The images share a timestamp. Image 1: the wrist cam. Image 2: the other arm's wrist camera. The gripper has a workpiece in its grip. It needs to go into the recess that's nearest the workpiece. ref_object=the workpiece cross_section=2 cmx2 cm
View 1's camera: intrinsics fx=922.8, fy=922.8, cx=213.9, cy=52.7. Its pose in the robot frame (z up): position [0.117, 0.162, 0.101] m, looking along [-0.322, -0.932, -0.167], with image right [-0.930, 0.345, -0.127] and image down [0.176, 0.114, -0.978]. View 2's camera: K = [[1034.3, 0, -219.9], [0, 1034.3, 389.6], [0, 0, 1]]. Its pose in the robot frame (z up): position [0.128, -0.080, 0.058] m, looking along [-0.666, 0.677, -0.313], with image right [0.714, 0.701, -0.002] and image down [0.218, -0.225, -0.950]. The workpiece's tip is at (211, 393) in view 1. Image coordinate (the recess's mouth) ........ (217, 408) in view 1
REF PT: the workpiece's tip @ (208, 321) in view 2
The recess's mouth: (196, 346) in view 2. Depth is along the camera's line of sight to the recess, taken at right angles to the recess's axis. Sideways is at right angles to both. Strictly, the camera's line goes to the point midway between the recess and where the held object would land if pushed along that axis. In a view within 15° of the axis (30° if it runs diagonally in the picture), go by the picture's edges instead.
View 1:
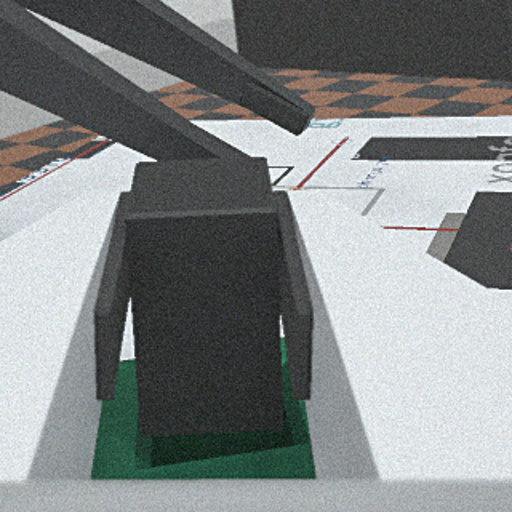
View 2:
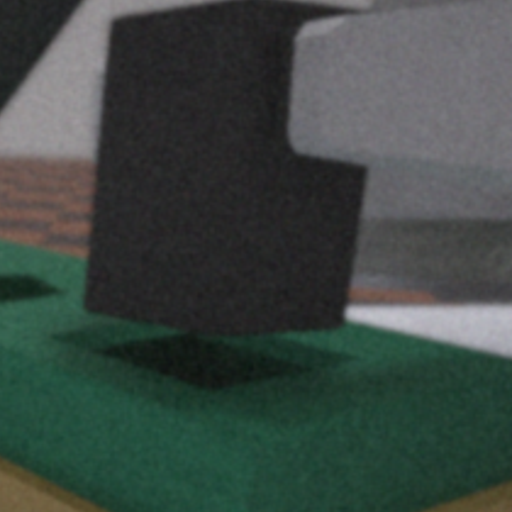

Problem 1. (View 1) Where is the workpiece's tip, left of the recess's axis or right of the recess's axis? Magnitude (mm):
Left, 1 mm
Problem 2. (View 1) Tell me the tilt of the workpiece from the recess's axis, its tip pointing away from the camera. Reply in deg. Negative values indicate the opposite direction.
5
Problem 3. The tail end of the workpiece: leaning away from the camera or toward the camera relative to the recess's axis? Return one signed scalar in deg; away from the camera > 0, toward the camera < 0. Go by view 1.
-5
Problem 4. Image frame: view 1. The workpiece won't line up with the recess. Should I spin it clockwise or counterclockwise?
Spin it 3° counterclockwise.
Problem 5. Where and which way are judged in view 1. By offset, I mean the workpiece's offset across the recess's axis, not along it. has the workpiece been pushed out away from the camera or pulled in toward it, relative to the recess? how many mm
pulled in toward the camera, 1 mm
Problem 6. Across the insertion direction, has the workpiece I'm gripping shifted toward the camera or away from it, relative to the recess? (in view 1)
It has shifted toward the camera.
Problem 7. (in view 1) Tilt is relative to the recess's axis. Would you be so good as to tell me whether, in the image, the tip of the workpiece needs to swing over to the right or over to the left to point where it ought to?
It needs to swing 4° over to the right.
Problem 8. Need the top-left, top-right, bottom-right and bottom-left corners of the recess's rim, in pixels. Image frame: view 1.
(150, 383), (276, 365), (294, 437), (149, 459)
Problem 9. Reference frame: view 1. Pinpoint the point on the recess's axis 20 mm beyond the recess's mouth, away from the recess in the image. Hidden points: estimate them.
(200, 285)
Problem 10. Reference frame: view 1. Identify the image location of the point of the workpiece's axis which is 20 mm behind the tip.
(205, 272)
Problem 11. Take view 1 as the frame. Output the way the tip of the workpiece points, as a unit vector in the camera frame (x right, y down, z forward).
[0.04, 0.97, 0.24]
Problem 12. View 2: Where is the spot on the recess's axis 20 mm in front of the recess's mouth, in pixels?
(218, 173)
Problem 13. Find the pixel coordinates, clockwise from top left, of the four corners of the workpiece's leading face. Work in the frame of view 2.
(88, 312), (202, 308), (337, 330), (215, 337)
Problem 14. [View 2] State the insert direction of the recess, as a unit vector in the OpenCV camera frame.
[0.00, 0.95, 0.31]
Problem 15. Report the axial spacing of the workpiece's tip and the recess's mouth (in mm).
3 mm
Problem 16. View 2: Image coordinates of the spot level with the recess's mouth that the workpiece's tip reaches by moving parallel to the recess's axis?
(204, 347)
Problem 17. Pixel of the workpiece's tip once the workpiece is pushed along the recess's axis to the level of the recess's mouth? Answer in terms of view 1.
(213, 411)
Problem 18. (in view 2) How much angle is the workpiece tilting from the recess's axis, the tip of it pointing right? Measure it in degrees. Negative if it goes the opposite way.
1
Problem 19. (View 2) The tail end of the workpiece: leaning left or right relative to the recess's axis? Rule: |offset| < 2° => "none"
none
